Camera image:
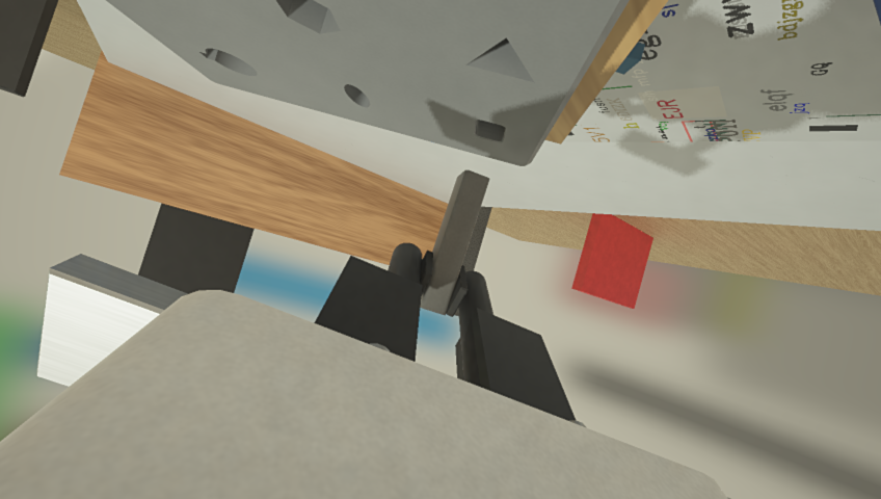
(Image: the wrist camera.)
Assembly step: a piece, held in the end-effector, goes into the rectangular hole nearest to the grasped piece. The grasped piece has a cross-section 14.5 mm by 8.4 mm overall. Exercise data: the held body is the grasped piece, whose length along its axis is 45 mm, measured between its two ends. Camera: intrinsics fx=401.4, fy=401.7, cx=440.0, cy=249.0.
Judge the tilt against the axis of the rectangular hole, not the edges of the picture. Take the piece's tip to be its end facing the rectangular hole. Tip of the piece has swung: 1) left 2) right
2

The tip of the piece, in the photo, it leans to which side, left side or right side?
right

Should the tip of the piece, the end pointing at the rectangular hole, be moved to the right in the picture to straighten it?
No

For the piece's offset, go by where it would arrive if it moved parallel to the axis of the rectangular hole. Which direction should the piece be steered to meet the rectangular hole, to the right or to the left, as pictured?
It should be steered to the right.

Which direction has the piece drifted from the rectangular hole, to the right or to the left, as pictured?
It has drifted to the left.

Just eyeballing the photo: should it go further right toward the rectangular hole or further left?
It should go further right.
